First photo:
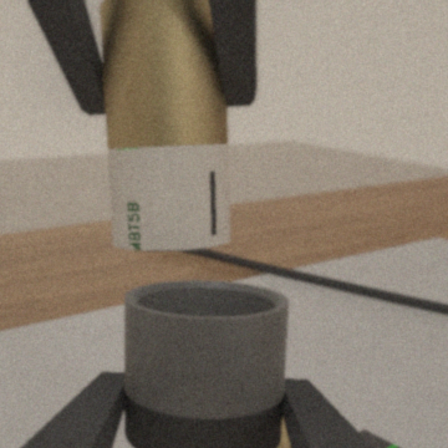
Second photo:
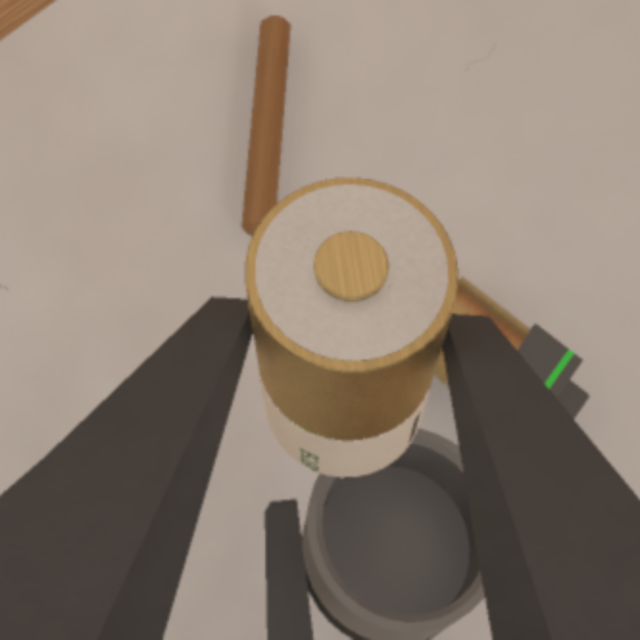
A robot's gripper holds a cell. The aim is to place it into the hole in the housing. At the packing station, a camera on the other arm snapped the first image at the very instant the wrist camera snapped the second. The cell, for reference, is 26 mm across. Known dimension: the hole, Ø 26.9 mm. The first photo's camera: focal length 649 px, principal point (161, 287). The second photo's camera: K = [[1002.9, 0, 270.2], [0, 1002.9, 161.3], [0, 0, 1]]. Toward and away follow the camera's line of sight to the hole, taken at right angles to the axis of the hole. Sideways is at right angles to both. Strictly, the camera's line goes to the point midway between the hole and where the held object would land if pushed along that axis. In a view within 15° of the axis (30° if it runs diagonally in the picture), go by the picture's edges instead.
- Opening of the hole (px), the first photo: (206, 297)
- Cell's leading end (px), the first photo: (171, 243)
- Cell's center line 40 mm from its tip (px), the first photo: (164, 54)
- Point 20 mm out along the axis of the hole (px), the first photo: (209, 193)
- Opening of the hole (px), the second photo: (405, 524)
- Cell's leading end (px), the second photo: (343, 397)
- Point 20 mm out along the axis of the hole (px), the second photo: (423, 496)
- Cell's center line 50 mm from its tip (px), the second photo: (351, 268)
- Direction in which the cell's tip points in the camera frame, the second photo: [0.04, 0.51, 0.86]
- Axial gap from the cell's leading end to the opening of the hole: 7.5 mm
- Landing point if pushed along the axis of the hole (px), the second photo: (340, 410)
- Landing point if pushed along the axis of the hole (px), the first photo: (170, 276)
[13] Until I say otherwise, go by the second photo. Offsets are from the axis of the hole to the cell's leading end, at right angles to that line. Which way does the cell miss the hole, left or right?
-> left
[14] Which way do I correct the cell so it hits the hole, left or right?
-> right
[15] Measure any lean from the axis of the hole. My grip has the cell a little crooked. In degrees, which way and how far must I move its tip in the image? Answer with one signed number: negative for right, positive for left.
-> 3°
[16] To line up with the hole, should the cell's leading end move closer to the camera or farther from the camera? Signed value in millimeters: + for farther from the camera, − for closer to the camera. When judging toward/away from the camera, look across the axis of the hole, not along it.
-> -12.7
